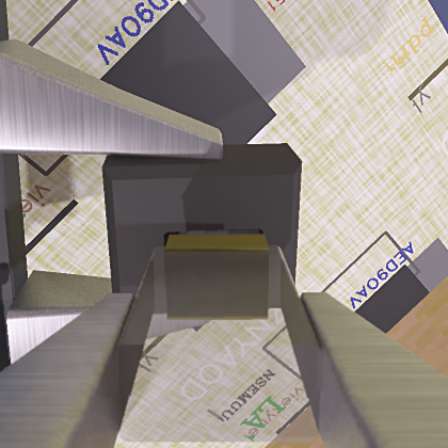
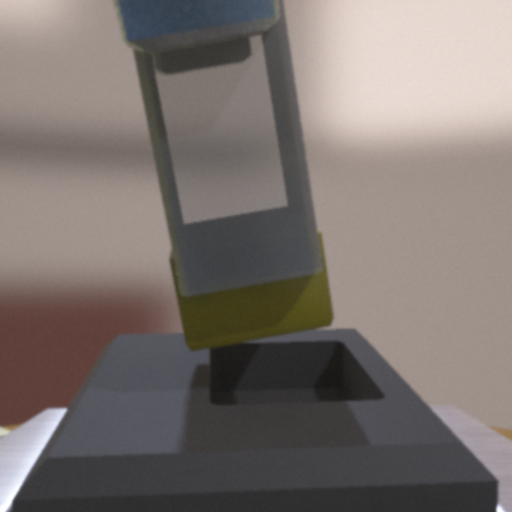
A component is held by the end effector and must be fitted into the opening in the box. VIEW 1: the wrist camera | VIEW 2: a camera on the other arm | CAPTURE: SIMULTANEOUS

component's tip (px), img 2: [254, 310]
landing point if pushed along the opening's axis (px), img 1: [214, 251]
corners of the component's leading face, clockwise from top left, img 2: [194, 298], [302, 279], [330, 326], [191, 351]
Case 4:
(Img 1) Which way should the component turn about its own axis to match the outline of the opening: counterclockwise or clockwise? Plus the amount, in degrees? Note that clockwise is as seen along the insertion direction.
0 degrees
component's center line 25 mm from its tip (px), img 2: [213, 72]
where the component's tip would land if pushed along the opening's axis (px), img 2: [255, 368]
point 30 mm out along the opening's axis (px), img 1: [229, 361]
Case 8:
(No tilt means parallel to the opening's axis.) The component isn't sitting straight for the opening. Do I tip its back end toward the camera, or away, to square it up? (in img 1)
Away
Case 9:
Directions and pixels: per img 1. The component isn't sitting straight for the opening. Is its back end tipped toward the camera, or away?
Toward
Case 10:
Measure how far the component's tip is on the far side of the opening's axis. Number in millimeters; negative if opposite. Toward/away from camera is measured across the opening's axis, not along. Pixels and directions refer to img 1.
-3.3
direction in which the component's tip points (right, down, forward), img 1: [0.01, -0.16, 0.99]
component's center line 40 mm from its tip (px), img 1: [218, 388]
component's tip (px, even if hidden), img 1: [217, 266]
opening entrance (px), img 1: [213, 264]
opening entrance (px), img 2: [285, 367]
